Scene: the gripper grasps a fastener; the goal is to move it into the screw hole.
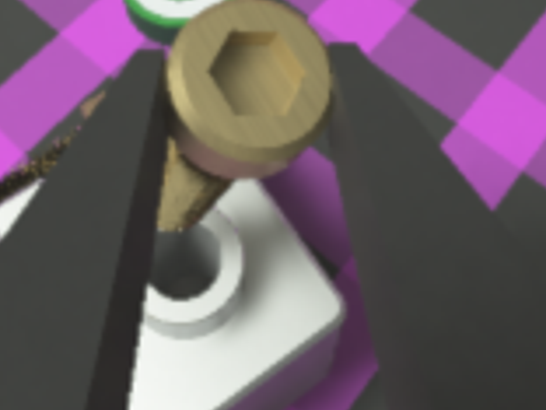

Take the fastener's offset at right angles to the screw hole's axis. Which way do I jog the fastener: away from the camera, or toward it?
toward
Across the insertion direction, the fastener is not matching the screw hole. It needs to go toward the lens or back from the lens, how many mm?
Toward the lens, 4.7 mm.
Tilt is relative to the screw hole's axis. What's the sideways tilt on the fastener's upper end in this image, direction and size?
Right, 12.0°
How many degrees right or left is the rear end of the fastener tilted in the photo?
12.0° right.
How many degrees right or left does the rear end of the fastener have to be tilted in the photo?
12.0° left.
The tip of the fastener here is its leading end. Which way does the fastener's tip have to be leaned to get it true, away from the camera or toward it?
Toward
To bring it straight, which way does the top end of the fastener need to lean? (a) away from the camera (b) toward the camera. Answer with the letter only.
a
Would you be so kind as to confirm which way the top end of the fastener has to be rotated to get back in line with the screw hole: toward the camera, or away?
Away
